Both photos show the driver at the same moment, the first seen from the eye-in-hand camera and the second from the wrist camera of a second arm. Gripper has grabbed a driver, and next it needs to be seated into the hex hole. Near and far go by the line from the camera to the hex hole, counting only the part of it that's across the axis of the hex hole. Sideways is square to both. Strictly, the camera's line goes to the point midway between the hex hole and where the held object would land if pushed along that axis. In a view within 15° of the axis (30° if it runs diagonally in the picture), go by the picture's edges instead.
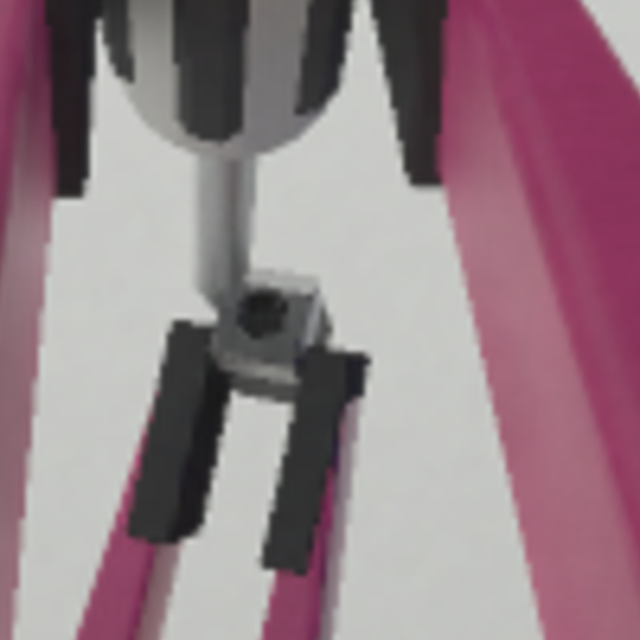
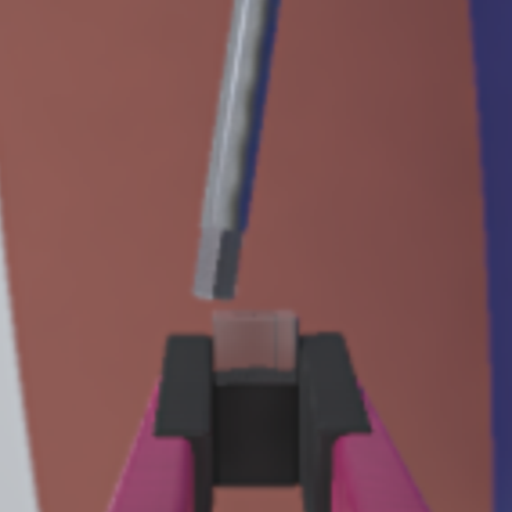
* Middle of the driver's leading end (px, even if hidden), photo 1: (221, 287)
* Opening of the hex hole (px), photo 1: (262, 314)
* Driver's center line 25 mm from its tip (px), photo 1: (223, 229)
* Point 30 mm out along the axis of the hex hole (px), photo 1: (230, 244)
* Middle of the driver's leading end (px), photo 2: (213, 298)
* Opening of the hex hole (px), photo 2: (254, 313)
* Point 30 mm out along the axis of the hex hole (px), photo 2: (252, 102)
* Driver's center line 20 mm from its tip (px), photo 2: (234, 160)
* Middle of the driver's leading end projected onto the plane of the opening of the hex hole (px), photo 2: (213, 312)
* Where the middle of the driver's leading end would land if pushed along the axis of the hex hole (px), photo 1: (224, 291)

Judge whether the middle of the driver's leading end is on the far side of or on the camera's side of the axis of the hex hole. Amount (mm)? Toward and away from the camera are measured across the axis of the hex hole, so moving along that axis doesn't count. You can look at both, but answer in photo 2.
2 mm to the far side

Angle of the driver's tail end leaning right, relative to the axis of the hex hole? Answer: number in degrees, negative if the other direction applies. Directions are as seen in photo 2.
8.9

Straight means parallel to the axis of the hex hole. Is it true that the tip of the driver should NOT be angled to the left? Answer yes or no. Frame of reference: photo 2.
yes

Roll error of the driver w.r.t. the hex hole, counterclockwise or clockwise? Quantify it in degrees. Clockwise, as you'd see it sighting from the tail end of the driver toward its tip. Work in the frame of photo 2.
Can't tell exactly from this view: somewhere between 27.0 degrees clockwise and 3.0 degrees counterclockwise. A closer look or another angle would help.

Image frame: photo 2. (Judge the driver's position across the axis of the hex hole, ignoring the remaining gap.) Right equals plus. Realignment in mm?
6 mm

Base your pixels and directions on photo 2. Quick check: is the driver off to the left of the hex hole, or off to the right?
It's off to the left.

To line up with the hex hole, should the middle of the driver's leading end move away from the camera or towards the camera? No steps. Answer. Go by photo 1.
Towards

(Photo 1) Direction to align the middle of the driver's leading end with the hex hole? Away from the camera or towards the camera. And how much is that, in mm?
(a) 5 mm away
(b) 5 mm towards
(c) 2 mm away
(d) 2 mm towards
b
